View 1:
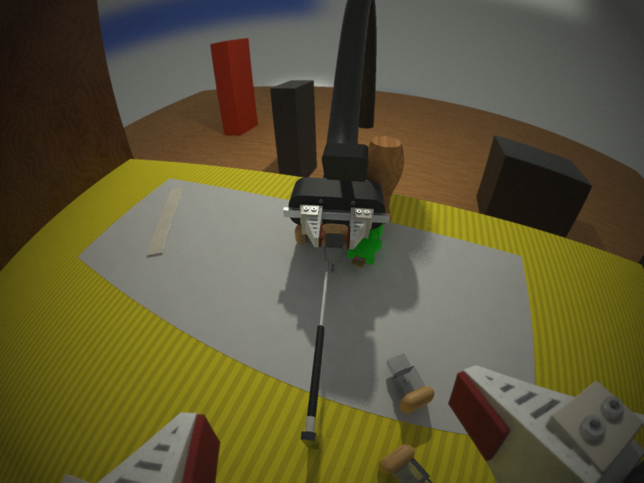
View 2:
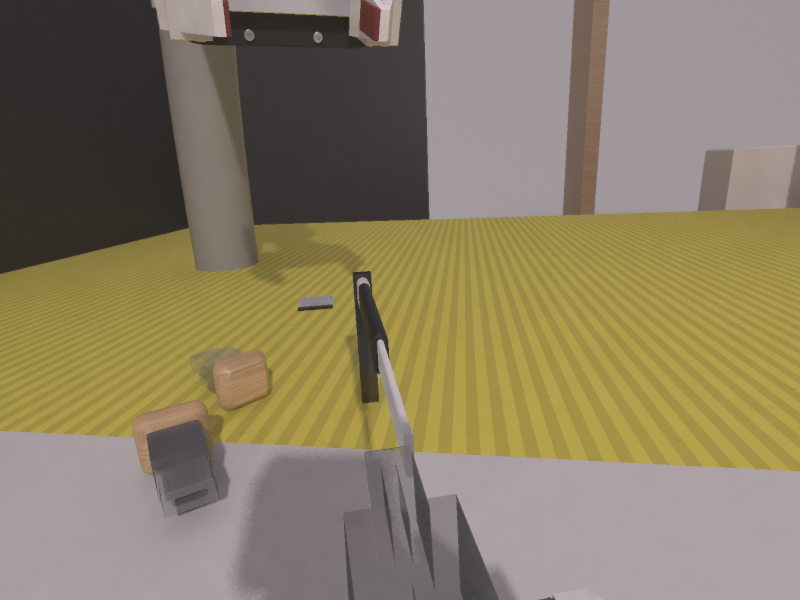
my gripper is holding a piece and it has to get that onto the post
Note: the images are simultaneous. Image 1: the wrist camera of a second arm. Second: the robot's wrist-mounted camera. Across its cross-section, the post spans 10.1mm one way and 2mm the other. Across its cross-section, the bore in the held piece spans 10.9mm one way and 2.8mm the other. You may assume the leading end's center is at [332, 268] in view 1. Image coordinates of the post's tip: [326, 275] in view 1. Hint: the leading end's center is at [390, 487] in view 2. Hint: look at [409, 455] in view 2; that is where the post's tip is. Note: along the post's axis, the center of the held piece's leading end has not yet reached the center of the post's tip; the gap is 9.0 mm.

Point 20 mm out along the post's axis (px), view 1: [328, 258]
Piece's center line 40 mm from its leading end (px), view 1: [334, 237]
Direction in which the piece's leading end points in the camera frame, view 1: [-0.08, 0.67, -0.74]
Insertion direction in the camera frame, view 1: [-0.09, 0.67, -0.74]
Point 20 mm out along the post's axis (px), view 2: [430, 528]
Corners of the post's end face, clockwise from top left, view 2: [403, 434], [413, 432], [415, 476], [405, 477]
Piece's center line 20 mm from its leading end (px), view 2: [410, 580]
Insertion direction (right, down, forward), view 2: [-0.14, -0.28, 0.95]
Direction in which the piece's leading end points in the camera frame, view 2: [-0.15, -0.28, 0.95]
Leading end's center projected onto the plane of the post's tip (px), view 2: [385, 458]
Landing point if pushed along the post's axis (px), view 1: [332, 275]

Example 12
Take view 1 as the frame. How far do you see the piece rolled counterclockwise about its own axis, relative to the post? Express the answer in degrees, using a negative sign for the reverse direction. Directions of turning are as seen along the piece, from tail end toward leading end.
2

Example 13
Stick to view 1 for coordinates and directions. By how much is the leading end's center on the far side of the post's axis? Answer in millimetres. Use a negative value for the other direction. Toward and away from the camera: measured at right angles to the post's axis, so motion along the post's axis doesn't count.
-0.3

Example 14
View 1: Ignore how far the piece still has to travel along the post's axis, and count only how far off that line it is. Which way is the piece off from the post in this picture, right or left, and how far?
Right, 4.9 mm

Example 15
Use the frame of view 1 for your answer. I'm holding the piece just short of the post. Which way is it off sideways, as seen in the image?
Right.

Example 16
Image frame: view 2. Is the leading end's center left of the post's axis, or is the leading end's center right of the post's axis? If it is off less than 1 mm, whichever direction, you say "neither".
Left

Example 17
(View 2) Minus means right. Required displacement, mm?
-4.8 mm

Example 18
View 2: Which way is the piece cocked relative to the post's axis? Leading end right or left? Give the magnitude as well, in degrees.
Left, 1°
